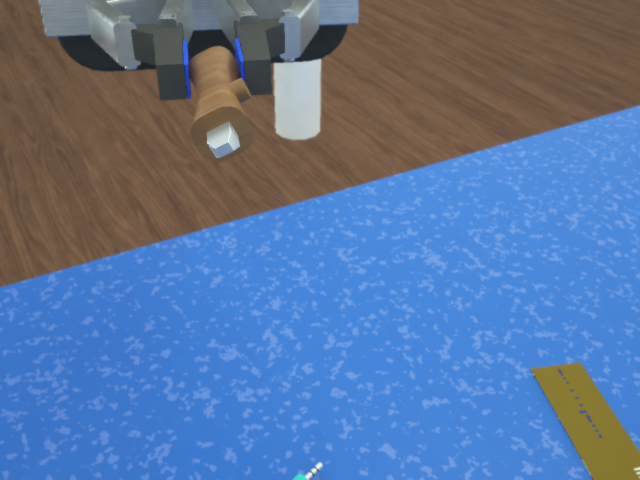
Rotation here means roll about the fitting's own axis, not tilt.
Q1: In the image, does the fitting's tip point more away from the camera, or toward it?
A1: Toward

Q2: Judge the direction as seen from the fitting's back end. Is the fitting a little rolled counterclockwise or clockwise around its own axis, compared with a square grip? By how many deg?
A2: Clockwise, 25.3 deg

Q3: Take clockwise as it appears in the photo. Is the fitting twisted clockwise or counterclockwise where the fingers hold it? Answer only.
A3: Counterclockwise

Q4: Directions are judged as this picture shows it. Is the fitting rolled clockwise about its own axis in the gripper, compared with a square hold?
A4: No
